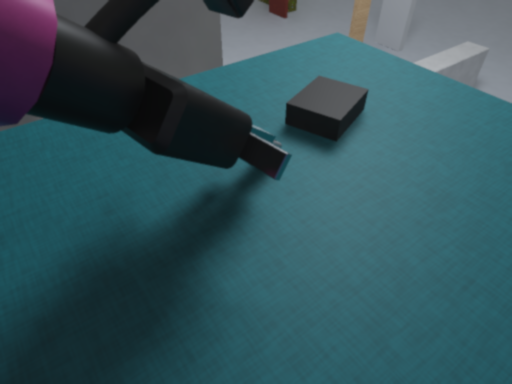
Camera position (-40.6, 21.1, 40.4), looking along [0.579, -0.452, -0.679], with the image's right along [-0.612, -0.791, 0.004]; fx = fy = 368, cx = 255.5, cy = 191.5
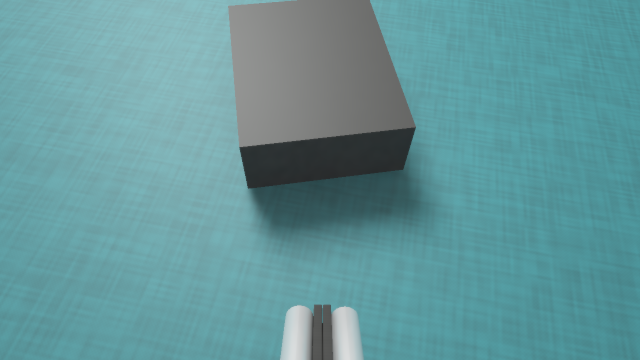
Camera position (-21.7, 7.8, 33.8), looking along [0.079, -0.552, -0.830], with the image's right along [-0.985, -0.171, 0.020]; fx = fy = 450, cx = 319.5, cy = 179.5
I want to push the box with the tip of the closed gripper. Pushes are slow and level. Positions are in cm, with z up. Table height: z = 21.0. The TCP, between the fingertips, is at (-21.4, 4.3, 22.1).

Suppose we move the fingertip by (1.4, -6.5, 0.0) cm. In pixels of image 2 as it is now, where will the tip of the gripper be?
(314, 128)

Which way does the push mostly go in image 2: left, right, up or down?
up

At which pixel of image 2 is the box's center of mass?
(312, 84)

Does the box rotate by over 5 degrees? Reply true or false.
false

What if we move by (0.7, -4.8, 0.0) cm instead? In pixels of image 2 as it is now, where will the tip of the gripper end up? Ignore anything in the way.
(324, 171)

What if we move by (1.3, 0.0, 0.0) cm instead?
(272, 314)
